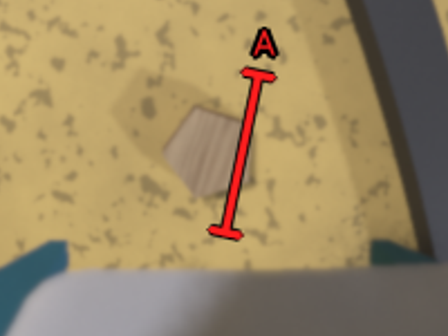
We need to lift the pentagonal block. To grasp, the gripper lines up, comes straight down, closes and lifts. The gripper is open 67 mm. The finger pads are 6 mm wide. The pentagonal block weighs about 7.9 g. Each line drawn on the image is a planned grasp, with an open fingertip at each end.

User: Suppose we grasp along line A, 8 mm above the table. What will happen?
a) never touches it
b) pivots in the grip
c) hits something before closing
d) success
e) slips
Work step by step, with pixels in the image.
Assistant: Open fingertips: [225, 232] and [258, 74]
Way in: clear.
The fingers overlap it by 8 mm from their tips.
Width at the pads: 25 mm
Once gripped, the pads press on it about 20° from head-on.
Weight: about 7.9 g
Center of mass: [209, 150], 14 mm horizontally from the middle of where it's gripped
The pads can hold that.
Answer: d
